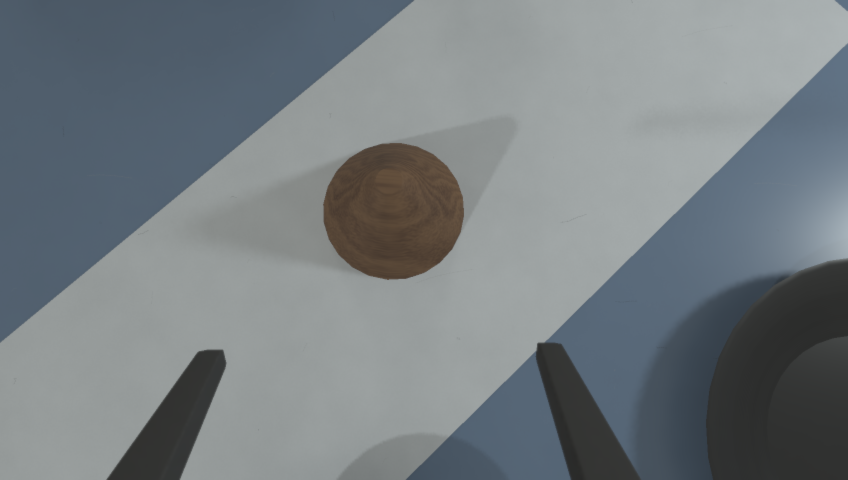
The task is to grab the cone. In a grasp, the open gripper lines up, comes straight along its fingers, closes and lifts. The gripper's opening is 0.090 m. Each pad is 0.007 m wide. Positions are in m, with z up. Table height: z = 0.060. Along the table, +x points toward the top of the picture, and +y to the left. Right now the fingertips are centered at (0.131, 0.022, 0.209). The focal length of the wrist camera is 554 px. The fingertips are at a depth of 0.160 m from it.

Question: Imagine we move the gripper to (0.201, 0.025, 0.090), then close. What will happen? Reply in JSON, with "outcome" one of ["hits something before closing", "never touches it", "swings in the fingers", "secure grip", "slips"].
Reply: {"outcome": "slips"}

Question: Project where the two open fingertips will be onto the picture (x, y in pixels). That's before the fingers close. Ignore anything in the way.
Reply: (306, 216) and (478, 213)

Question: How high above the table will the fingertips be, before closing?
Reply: 0.030 m

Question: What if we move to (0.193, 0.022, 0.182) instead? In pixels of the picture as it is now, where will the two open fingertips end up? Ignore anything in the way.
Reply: (261, 178) and (514, 174)

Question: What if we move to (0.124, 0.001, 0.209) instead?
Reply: (297, 382) and (610, 375)

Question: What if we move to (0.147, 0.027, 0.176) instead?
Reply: (244, 307) and (500, 302)

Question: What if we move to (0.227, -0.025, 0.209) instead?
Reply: (391, 51) and (668, 47)

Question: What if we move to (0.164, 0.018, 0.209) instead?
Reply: (247, 243) and (546, 237)

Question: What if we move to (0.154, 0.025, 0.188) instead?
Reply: (242, 284) and (512, 278)

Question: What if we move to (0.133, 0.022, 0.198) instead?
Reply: (237, 350) and (528, 344)

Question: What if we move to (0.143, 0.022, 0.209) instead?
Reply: (227, 313) and (534, 307)
